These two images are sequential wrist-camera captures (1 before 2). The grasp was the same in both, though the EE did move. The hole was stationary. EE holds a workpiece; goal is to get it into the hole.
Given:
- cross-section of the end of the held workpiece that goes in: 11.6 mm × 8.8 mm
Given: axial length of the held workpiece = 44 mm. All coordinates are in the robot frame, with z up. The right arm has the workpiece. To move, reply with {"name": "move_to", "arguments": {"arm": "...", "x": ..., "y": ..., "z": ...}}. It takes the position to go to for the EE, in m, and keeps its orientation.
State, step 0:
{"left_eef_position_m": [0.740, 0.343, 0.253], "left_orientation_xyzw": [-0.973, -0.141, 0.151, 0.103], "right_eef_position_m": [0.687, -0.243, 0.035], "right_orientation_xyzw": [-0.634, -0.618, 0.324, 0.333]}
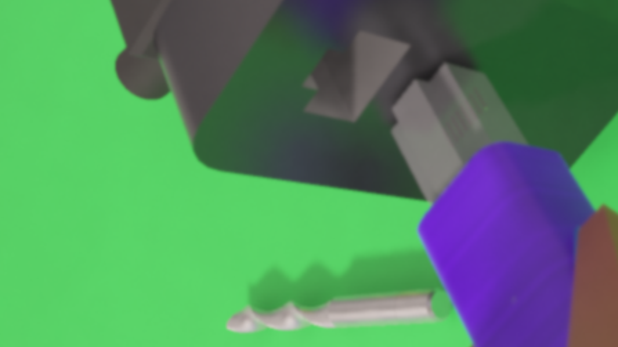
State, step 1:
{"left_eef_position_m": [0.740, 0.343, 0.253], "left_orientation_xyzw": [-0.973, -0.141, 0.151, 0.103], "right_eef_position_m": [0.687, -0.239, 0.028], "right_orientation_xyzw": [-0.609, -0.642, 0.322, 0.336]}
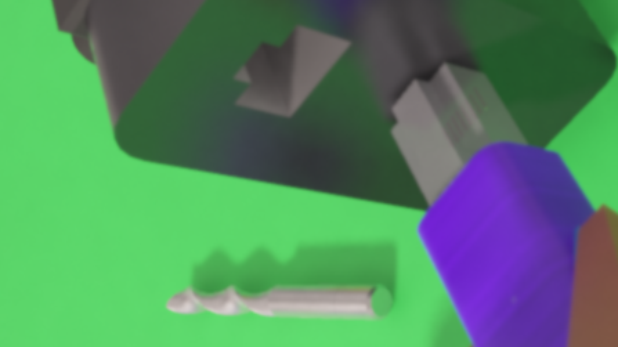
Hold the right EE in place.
{"name": "move_to", "arguments": {"arm": "right", "x": 0.687, "y": -0.239, "z": 0.028}}
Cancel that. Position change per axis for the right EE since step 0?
[0.000, 0.004, -0.007]
